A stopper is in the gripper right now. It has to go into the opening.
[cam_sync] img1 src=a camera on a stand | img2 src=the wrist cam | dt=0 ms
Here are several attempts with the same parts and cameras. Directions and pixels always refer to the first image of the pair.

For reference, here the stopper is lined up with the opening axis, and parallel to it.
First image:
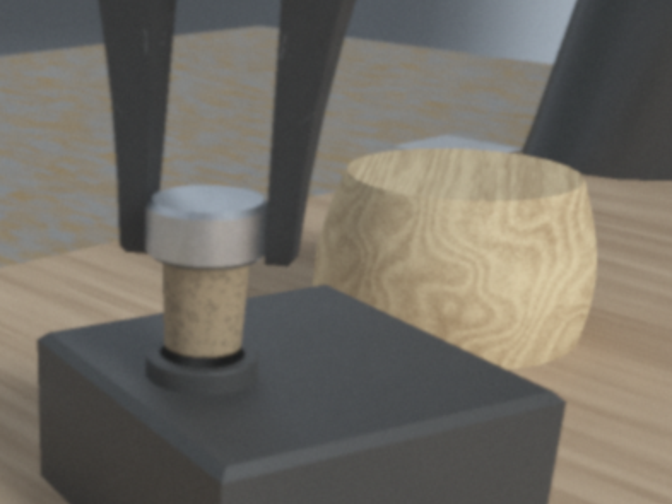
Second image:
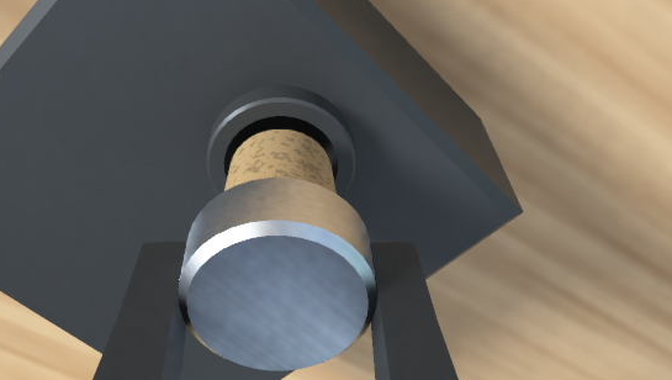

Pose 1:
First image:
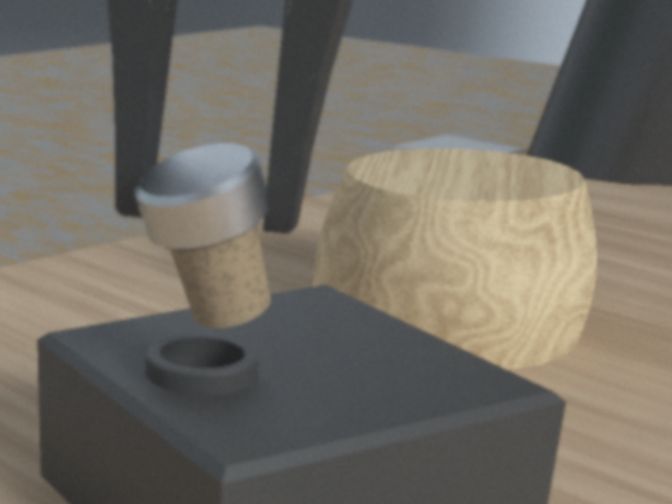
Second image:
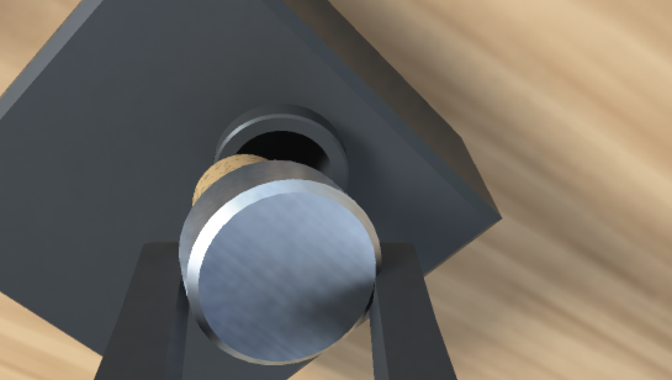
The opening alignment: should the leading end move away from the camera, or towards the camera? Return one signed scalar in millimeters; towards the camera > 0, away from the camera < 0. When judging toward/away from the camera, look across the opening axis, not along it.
-2.6

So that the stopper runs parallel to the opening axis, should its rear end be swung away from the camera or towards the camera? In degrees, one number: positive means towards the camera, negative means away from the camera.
-10
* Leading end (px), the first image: (231, 306)

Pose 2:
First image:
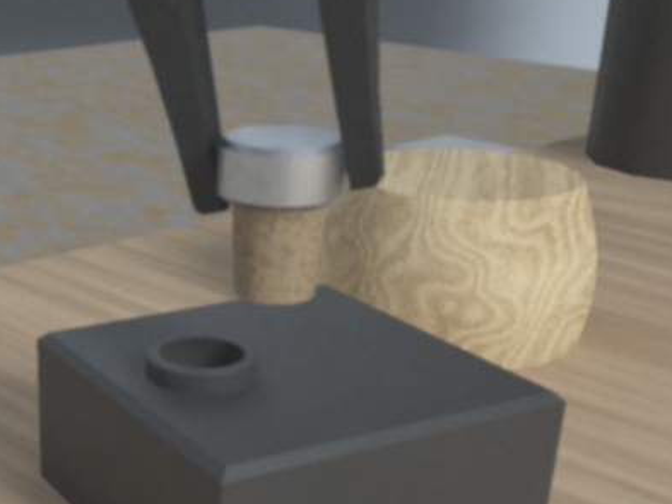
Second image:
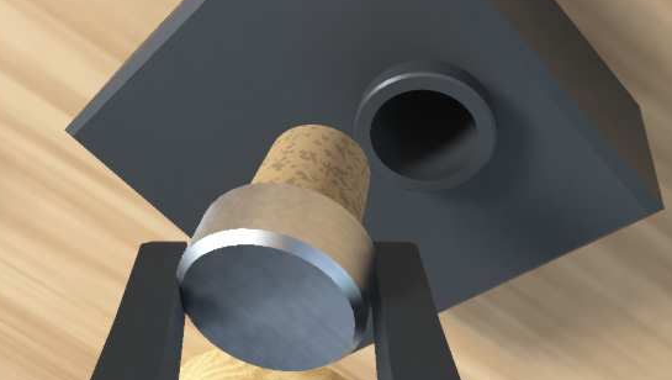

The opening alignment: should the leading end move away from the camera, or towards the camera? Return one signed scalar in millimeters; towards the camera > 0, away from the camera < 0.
-4.2

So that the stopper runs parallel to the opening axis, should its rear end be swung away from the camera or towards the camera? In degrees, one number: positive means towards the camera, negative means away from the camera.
0
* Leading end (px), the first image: (273, 291)

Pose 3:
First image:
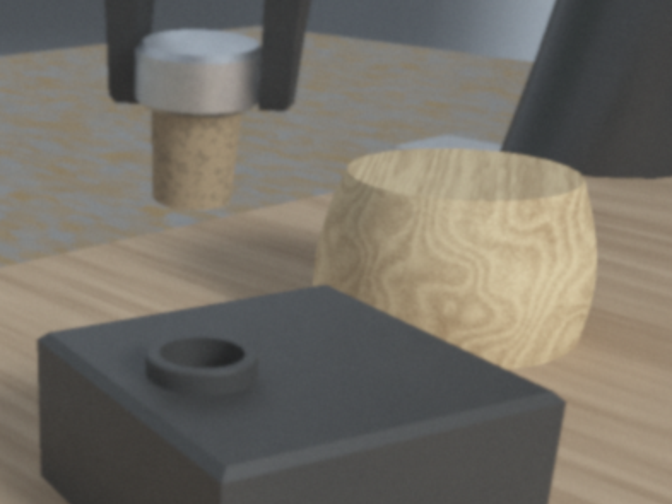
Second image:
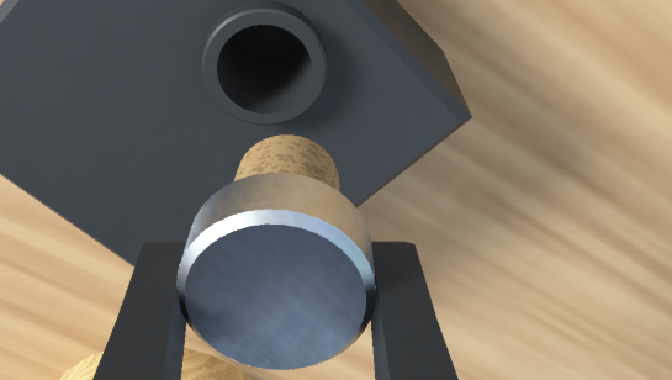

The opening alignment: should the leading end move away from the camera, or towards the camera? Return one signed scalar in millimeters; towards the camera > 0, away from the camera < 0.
4.6

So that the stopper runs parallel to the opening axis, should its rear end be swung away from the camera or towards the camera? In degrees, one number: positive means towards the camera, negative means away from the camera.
-5
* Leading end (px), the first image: (191, 197)
